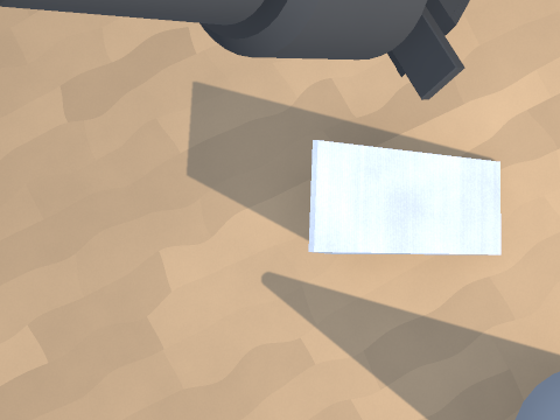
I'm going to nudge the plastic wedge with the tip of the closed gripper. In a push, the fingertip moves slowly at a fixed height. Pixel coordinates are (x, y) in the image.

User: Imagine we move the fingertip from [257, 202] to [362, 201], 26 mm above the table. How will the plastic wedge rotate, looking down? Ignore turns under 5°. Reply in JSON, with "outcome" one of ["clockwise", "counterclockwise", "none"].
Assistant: {"outcome": "none"}

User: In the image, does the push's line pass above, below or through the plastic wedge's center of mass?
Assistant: Through it

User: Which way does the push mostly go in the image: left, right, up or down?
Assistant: right
